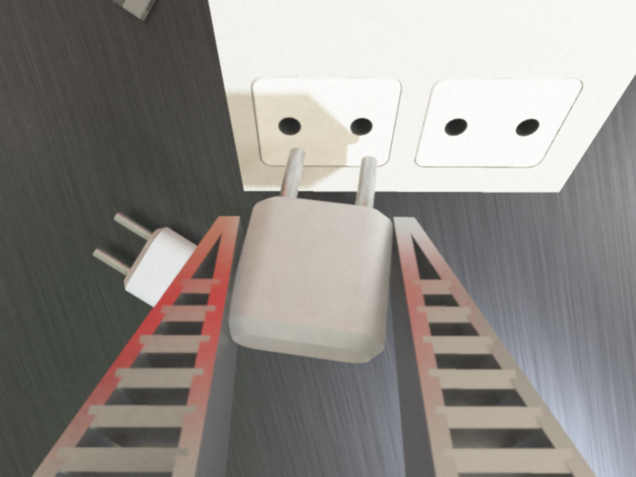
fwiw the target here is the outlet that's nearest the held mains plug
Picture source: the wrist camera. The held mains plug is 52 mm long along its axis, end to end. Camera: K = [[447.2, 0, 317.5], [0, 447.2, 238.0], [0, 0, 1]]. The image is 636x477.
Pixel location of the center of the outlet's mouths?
(325, 126)

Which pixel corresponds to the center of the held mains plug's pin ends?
(333, 155)

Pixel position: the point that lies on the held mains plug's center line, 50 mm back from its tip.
(302, 339)

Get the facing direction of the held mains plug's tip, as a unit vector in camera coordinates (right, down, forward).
[0.15, -0.85, 0.50]

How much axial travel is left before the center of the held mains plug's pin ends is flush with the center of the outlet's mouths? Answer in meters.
0.0069 m

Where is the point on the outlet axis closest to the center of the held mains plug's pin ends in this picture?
(325, 144)

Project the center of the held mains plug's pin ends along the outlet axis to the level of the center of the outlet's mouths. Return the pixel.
(332, 138)

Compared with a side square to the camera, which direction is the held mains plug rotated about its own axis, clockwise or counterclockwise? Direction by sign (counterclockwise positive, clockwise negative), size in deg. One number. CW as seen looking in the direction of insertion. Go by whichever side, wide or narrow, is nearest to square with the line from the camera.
5

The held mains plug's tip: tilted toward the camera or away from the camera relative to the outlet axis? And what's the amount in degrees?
Toward, 6°

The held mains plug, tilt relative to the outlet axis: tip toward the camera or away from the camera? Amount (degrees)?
Toward, 6°

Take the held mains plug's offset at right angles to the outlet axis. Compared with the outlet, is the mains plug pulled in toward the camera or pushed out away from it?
Pushed out

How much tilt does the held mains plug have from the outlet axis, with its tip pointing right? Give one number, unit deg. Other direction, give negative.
8

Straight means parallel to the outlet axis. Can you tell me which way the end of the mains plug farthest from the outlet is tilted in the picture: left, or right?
Left
